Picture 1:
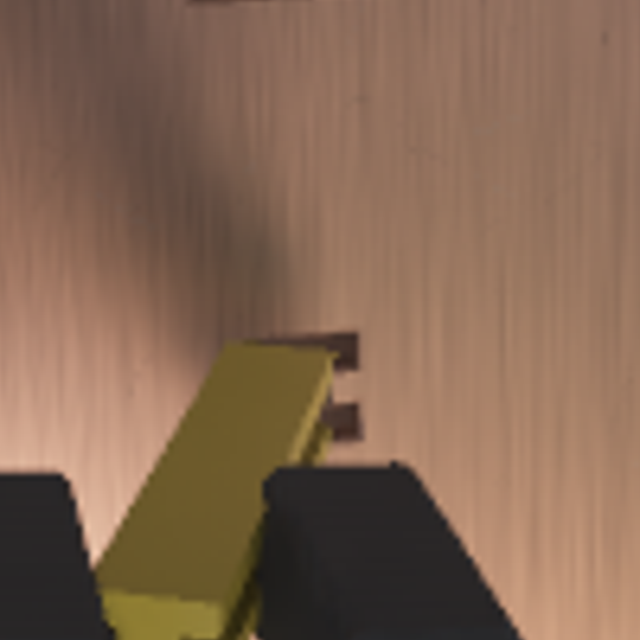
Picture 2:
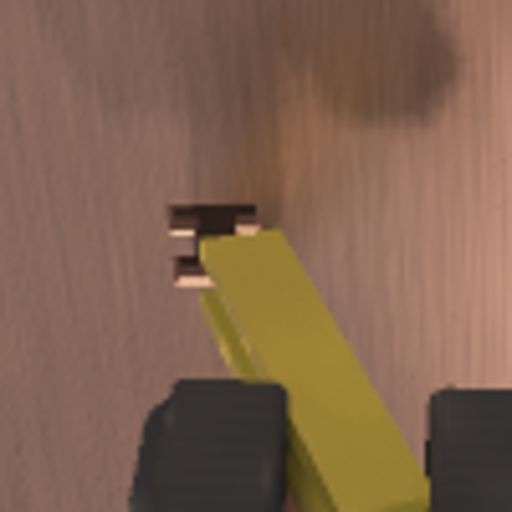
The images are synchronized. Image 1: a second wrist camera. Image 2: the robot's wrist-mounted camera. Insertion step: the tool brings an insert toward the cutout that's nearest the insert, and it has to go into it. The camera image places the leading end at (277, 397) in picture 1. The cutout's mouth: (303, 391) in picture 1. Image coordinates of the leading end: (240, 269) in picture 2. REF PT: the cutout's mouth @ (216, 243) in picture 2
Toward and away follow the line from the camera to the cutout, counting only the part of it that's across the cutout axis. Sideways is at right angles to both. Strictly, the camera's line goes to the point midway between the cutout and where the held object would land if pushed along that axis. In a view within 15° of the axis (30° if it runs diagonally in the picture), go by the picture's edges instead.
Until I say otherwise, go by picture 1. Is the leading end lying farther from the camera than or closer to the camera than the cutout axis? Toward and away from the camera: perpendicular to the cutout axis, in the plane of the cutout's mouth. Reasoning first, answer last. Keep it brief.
Picture 1: leading end at (277, 397), cutout at (303, 391)
Picture 2: leading end at (240, 269), cutout at (216, 243)
Let g be the gap along the axis, d the offset away from picture 1's camera, and s the offset to the right in picture 1
s ≈ -2.0 mm
In picture 1 it looks -0.6 mm out along the axis: 0.38 g + 0.92 d + 0.01 s = -0.6
In picture 2 it looks 2.2 mm out along the axis: 0.52 g - 0.67 d + 0.53 s = 2.2
Solving: g = 3.6 mm, d = -2.1 mm
So: Closer
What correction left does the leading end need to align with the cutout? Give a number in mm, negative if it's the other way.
-2.0
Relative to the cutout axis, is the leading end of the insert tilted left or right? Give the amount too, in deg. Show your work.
Leading end at (277, 397)
30 mm back along its center line: (203, 549)
If it were straight, that would be at (357, 548)
The difference has a component of 136.4 px left
At about 15.13 px/mm, that's 136.4 / 15.13 = 9.0 mm
Its tail end leans asin(9.0 / 30) = 17° that way, so its leading end points right
So: 17° right
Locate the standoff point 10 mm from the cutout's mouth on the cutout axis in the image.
(328, 435)
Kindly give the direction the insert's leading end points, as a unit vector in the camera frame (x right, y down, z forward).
[0.34, -0.18, 0.92]
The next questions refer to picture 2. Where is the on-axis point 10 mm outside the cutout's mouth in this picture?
(207, 295)
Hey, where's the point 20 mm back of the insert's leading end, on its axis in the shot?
(295, 373)
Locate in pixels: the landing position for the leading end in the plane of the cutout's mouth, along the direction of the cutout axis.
(242, 251)
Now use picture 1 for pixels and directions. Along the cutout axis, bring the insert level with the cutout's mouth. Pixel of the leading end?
(269, 382)
